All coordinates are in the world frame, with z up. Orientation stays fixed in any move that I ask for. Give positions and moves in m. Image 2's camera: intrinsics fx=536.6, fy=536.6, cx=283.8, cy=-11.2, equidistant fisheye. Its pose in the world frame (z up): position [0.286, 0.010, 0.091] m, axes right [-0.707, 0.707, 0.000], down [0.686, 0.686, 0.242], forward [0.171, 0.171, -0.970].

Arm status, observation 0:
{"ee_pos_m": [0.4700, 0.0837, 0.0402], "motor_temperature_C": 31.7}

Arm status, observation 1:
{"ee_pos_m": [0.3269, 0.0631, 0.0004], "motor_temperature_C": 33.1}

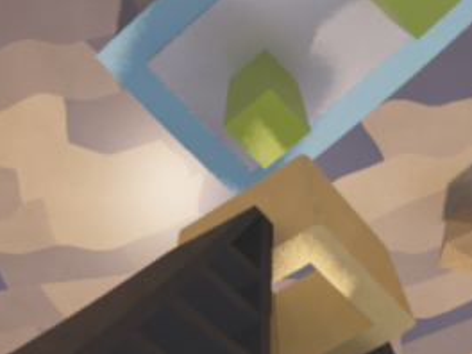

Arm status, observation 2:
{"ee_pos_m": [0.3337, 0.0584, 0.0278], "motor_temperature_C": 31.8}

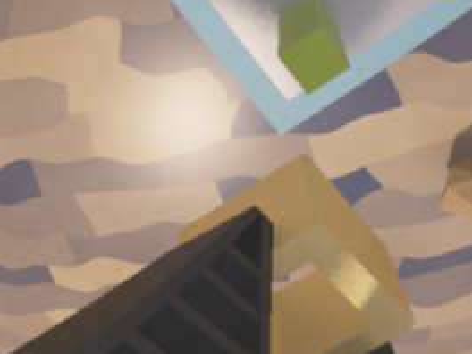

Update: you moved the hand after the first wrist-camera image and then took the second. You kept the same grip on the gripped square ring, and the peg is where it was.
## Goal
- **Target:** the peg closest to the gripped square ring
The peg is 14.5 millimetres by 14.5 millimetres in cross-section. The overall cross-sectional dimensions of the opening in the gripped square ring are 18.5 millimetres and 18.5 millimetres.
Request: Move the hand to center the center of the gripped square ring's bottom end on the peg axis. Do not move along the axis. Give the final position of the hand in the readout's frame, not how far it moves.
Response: [0.3185, 0.0545, 0.0278]
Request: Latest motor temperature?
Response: 31.8 C
